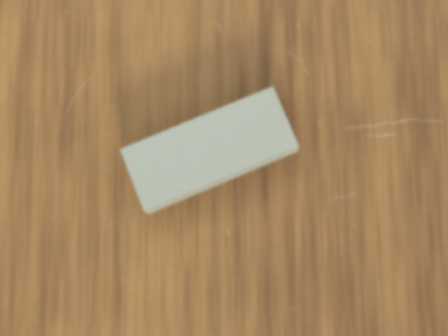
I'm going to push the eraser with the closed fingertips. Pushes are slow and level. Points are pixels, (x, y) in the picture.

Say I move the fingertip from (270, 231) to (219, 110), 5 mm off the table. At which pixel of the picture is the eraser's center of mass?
(210, 150)

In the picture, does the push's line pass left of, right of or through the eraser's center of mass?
Right of it

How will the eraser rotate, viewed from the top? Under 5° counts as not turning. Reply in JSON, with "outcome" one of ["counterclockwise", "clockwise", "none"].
{"outcome": "counterclockwise"}
